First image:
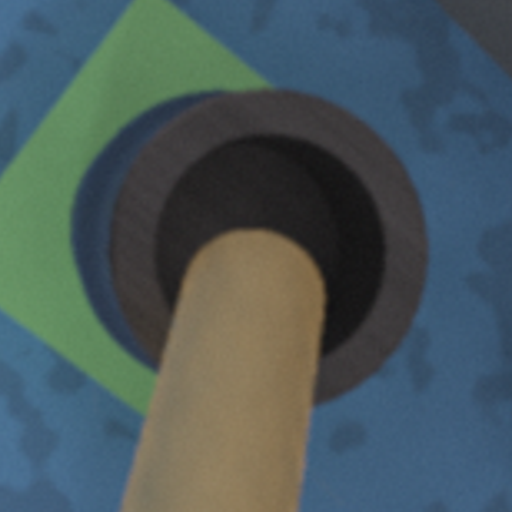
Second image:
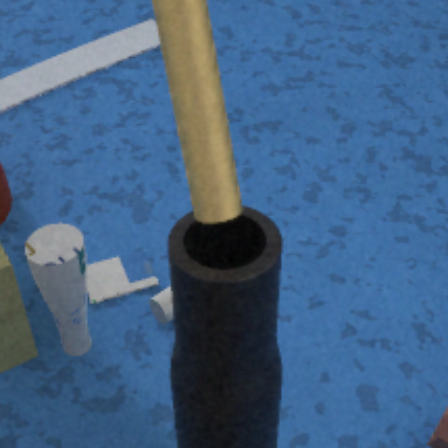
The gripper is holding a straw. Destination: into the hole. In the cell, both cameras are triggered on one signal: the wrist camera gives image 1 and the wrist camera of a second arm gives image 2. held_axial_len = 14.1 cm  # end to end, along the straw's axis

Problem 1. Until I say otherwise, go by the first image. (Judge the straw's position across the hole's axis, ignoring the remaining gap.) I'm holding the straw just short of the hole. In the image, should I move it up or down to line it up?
up
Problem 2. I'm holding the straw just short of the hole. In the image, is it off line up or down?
down
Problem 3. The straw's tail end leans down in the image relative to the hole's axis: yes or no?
Yes
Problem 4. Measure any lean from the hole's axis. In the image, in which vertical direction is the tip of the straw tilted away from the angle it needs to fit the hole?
Up
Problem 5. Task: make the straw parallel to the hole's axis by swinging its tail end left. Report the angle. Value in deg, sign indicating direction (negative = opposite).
-9
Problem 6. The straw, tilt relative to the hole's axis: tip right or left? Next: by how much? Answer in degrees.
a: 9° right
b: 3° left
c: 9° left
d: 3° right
a
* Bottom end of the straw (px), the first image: (253, 296)
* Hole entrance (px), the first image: (271, 253)
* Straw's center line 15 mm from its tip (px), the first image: (237, 378)
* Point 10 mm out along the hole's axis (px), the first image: (284, 256)
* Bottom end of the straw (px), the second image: (218, 212)
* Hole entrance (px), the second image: (224, 239)
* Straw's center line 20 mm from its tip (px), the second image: (202, 126)
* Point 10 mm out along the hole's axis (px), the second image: (224, 205)
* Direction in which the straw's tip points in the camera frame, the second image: [0.15, 0.78, 0.60]
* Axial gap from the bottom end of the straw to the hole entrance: 4.9 mm
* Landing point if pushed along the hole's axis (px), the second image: (218, 229)
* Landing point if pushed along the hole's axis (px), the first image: (248, 294)
